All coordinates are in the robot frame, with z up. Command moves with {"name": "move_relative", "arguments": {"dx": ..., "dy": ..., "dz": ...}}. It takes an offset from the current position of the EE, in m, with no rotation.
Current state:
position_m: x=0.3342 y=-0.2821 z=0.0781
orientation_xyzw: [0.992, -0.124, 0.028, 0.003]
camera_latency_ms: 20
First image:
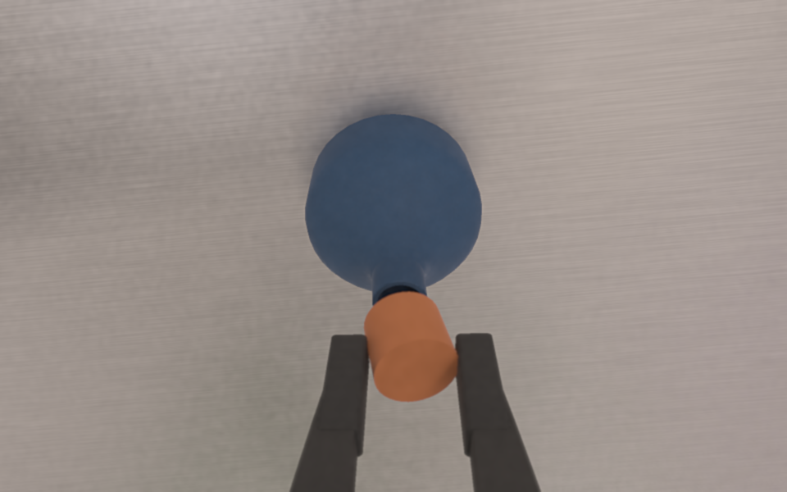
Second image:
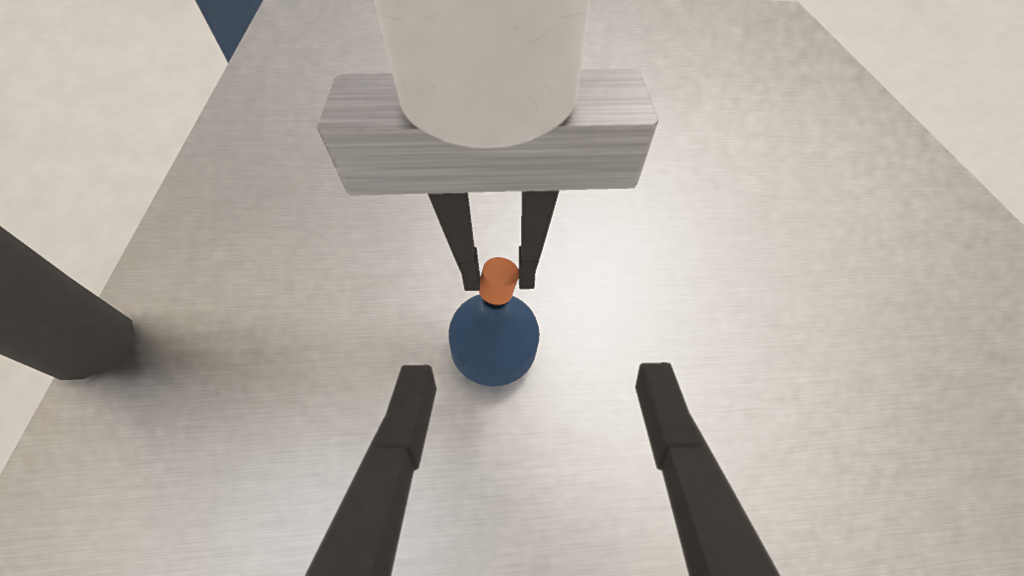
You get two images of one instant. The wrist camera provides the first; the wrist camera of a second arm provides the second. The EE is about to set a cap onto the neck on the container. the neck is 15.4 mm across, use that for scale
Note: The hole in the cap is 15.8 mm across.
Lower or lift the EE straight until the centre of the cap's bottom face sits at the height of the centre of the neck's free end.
{"name": "move_relative", "arguments": {"dx": 0.0000, "dy": 0.0000, "dz": -0.0086}}
